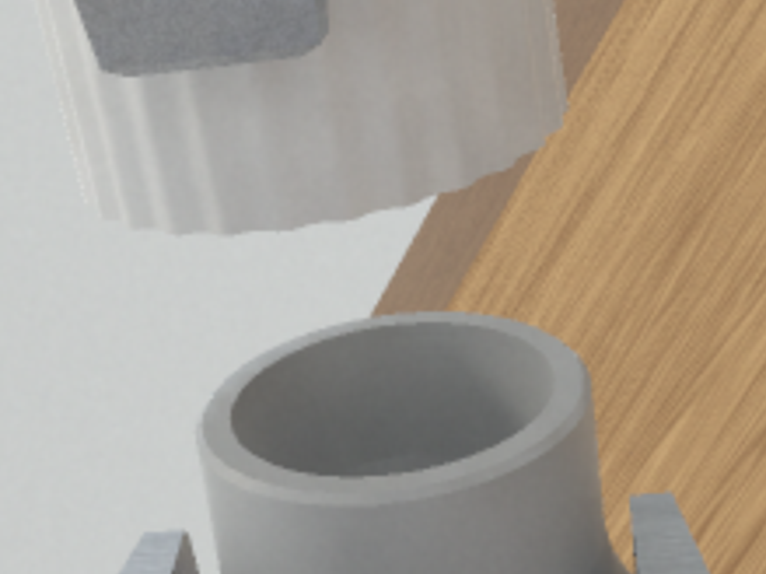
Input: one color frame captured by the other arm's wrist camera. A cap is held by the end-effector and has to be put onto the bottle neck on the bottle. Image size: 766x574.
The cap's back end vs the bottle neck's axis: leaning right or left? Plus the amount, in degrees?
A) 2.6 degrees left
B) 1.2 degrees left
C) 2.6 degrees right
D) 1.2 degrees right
A
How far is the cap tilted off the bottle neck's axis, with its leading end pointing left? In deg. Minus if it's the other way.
-2.6
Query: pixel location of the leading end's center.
[326, 140]
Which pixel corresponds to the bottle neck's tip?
[392, 392]
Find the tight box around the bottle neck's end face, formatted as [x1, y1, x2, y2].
[202, 311, 582, 493]
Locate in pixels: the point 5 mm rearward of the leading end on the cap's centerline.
[315, 81]
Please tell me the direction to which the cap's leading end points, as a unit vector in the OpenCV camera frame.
[0.15, 0.93, 0.32]
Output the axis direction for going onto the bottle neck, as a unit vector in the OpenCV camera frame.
[0.11, 0.94, 0.33]
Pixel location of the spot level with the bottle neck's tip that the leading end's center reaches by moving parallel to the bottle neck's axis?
[362, 388]
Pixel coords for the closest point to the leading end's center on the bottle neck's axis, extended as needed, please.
[358, 142]
